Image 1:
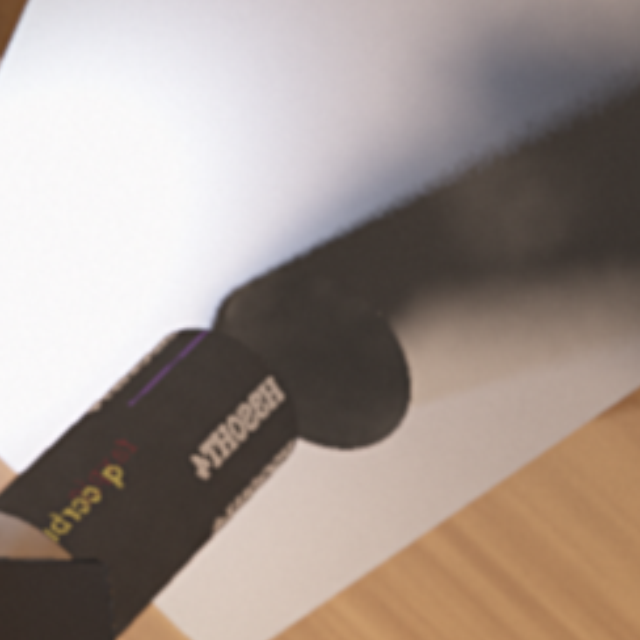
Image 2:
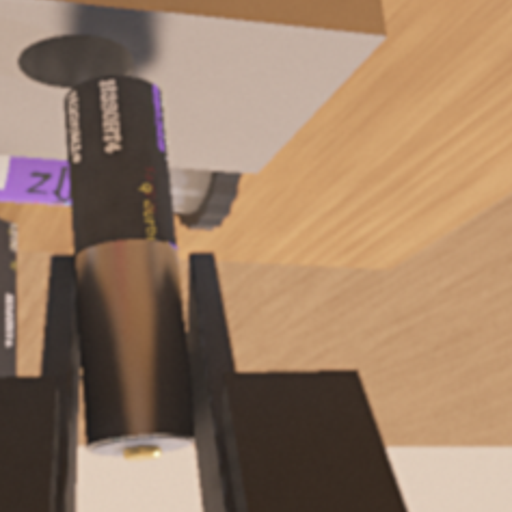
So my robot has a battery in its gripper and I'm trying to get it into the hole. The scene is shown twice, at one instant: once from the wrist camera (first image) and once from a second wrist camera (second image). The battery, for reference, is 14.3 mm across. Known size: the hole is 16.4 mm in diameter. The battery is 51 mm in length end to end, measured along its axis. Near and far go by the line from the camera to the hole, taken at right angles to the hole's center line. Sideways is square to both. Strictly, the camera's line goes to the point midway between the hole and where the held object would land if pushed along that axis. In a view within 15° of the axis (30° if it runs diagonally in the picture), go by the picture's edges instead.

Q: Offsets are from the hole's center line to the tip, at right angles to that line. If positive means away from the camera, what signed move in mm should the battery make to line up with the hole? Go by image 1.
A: -6 mm
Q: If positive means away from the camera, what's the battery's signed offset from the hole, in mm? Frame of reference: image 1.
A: +6 mm
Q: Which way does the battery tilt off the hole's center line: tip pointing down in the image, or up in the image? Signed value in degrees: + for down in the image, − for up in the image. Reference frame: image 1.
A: -1
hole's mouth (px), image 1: (313, 364)
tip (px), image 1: (224, 398)
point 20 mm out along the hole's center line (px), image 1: (164, 513)
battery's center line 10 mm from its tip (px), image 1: (151, 471)
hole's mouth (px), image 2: (75, 62)
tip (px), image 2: (112, 96)
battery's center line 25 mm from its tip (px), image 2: (126, 260)
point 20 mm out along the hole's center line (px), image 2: (77, 193)
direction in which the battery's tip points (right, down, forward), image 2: [-0.08, -0.92, 0.39]
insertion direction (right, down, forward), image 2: [-0.04, -0.92, 0.40]
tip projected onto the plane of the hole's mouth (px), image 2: (112, 76)
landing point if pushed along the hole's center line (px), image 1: (246, 376)
